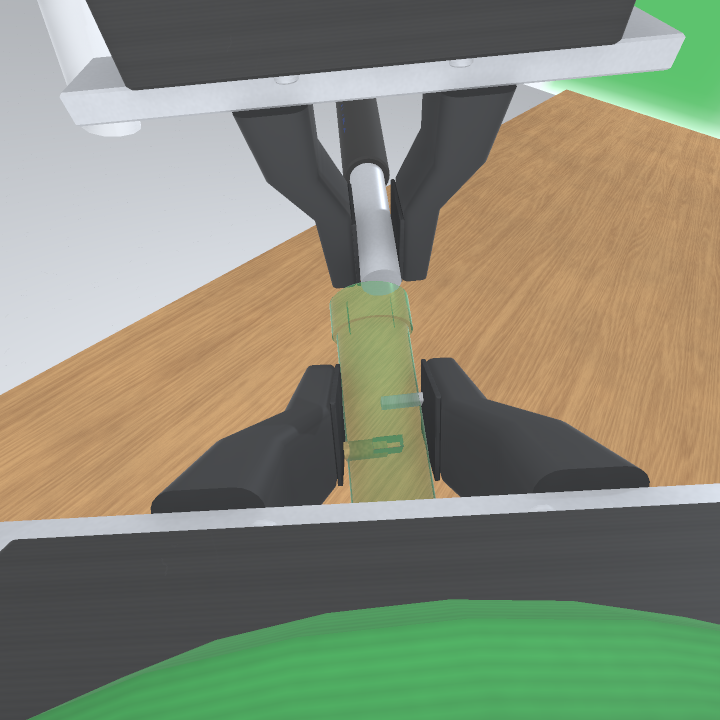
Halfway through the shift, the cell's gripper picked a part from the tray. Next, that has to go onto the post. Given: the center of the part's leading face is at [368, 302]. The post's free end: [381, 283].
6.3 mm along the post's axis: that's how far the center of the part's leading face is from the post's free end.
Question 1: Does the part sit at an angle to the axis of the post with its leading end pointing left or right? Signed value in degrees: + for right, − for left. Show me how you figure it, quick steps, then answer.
Leading end at [368, 302]
50 mm back along its center line: [391, 486]
If it were straight, that would be at [390, 483]
The difference has a component of 0.6 px right
At about 4.34 px/mm, that's 0.6 / 4.34 = 0.1 mm
Its tail end leans asin(0.1 / 50) = 0° that way
So: 0
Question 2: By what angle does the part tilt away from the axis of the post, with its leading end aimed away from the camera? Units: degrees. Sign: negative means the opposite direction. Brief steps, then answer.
Leading end at [368, 302]
50 mm back along its center line: [391, 486]
If it were straight, that would be at [390, 483]
The difference has a component of 5.0 px away from the camera
At about 0.82 px/mm, that's 5.0 / 0.82 = 6.1 mm
Its tail end leans asin(6.1 / 50) = 7° that way, so its leading end points towards the camera
So: -7
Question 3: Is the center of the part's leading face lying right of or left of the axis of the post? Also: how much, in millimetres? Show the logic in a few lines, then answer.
Leading end at [368, 302], post at [381, 283]
Gap along the axis ≈ 6.3 mm
Pushed straight on, it lands at [366, 284]
Its miss has a component of 14.9 px left
Scale that way ≈ 3.47 px/mm
Offset = 14.9 / 3.47 = 4.3 mm
So: 4.3 mm left
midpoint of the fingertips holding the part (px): [382, 398]
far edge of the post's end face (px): [382, 295]
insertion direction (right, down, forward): [-0.09, -0.88, 0.46]
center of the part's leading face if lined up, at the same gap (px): [383, 300]
